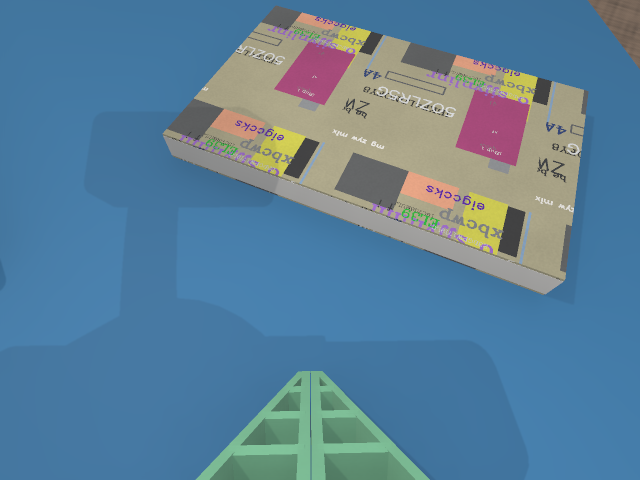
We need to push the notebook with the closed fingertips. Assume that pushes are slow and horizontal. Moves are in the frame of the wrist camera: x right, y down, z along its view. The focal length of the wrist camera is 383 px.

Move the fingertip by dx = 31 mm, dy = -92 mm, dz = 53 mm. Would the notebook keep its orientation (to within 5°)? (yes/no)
yes
